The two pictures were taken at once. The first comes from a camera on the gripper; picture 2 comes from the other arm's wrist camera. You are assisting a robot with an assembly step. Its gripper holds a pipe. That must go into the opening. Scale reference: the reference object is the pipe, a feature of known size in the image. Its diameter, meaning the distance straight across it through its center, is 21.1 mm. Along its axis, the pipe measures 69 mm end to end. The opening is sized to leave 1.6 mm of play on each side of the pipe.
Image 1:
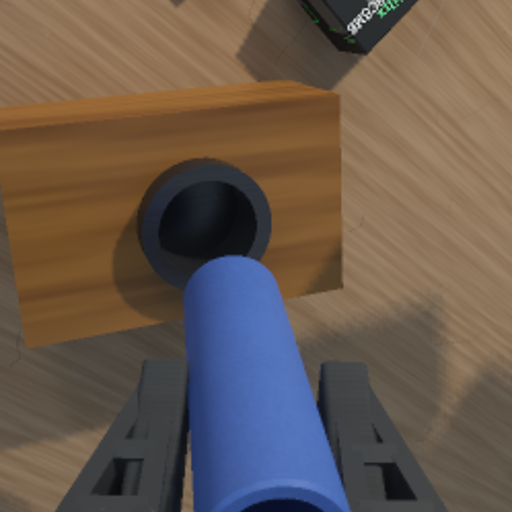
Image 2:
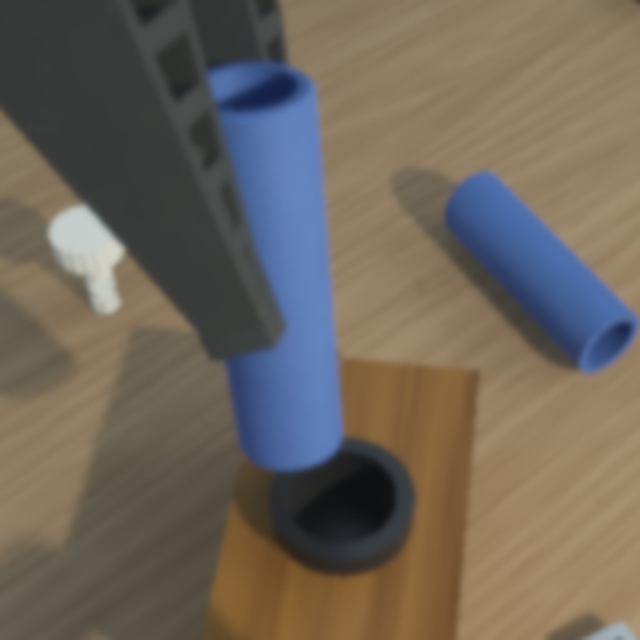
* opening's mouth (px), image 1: (208, 229)
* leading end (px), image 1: (231, 299)
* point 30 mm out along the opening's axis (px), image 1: (248, 274)
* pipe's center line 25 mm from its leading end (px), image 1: (243, 362)
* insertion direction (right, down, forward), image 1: [-0.31, -0.26, 0.91]
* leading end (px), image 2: (290, 435)
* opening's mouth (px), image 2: (341, 496)
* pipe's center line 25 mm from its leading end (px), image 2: (277, 330)
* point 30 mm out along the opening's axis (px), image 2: (337, 408)
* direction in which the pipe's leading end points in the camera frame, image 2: [0.04, 0.67, 0.74]
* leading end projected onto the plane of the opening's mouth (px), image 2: (296, 488)
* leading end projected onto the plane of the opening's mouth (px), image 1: (208, 269)
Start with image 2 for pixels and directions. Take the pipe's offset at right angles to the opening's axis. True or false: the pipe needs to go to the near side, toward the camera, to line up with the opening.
True
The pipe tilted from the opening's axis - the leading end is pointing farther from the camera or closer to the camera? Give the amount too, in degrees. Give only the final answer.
13 degrees closer
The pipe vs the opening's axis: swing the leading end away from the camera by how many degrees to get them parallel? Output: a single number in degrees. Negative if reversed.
13
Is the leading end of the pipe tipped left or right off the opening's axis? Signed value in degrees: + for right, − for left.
1
